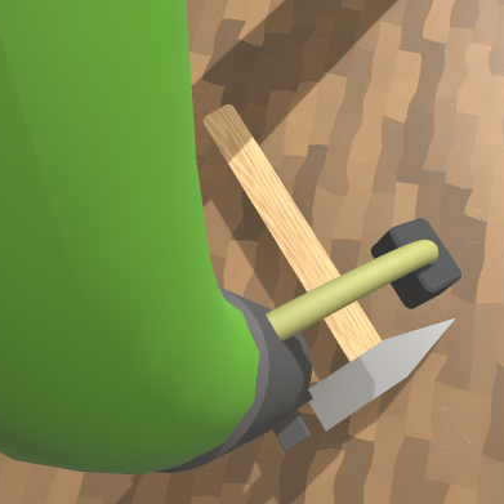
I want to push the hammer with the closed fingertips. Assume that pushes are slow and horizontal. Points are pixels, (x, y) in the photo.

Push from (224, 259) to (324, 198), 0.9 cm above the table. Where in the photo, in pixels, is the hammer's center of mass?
(363, 355)

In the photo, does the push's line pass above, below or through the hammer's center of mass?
Above it

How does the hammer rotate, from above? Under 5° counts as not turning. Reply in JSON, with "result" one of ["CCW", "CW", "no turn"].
{"result": "CW"}
